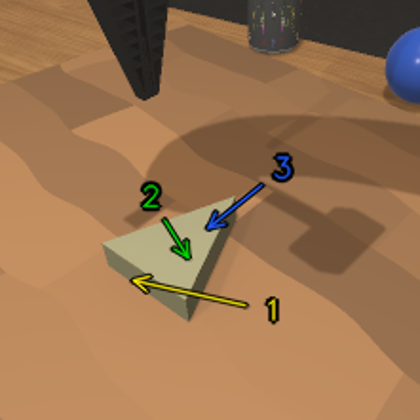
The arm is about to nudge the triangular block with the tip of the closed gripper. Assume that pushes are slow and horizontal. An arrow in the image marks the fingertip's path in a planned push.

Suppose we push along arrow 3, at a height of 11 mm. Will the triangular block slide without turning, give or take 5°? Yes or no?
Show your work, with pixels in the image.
The push goes from (261, 185) to (208, 227).
In the image, it goes mostly left.
The center of mass is at (177, 254).
The push's line passes through the center of mass.
Pushing left, through the center of mass, slides it with almost no turn.
Answer: Yes
